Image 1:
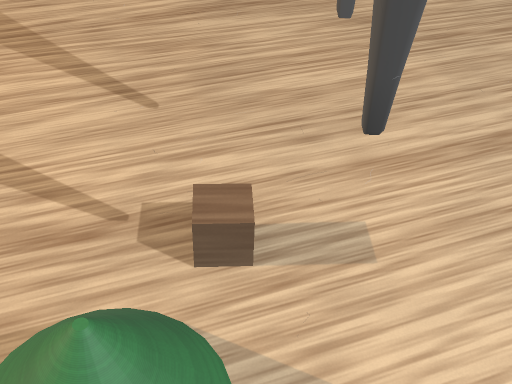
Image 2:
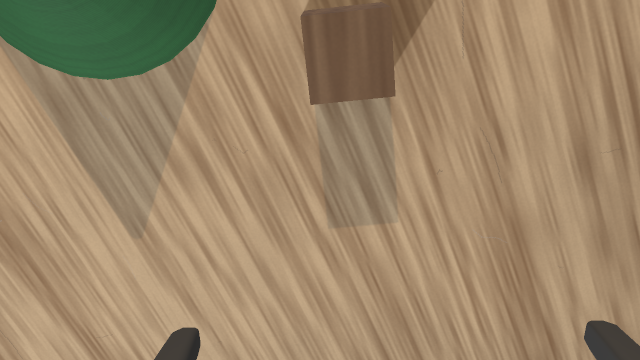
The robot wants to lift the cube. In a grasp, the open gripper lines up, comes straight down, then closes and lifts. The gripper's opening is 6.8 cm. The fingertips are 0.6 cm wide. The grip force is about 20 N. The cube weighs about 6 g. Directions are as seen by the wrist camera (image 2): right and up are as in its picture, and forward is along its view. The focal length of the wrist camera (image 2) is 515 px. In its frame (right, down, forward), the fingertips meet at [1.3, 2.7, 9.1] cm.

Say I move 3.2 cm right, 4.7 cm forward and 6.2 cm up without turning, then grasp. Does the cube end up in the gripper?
No

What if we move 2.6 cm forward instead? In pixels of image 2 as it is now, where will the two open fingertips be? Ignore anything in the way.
[225, 303] and [526, 297]
